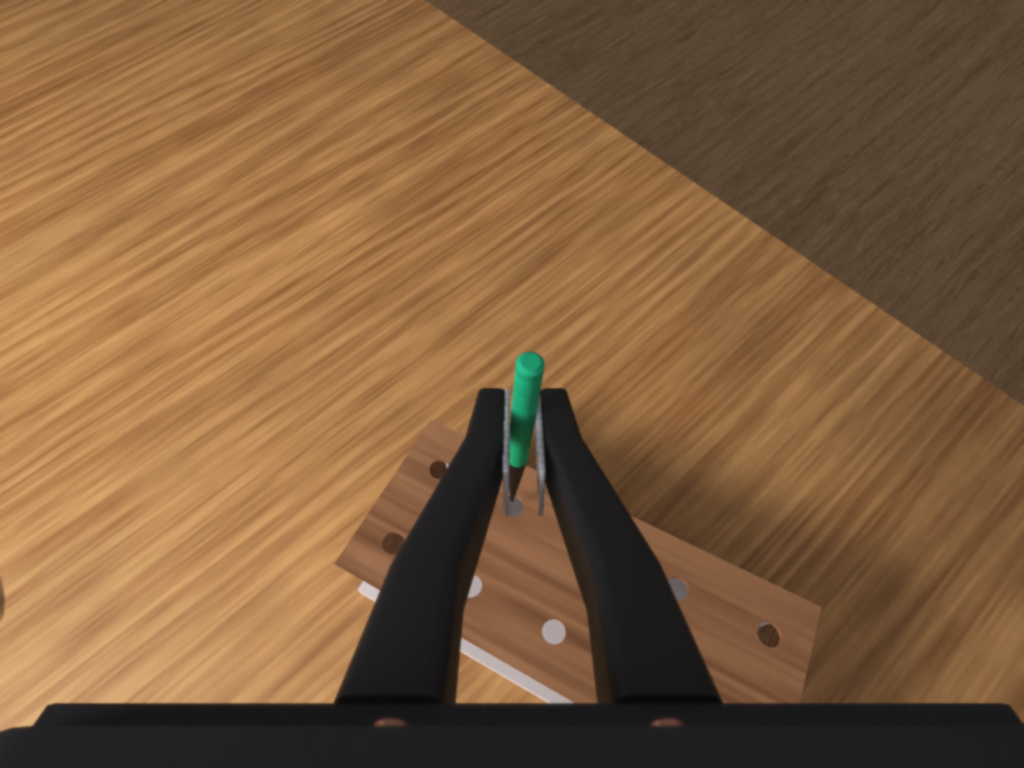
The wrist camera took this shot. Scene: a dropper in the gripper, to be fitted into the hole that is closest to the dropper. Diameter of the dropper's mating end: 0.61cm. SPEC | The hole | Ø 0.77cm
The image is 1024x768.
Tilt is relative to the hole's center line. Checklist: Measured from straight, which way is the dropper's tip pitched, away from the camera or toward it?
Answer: The tip is pitched 2° away from the camera.

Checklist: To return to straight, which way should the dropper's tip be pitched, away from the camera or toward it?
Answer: The tip should be pitched 2° toward the camera.

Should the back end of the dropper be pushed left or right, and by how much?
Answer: Left, 3°

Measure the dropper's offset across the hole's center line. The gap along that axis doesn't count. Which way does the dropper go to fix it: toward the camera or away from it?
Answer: Toward the camera, 1.0 mm.
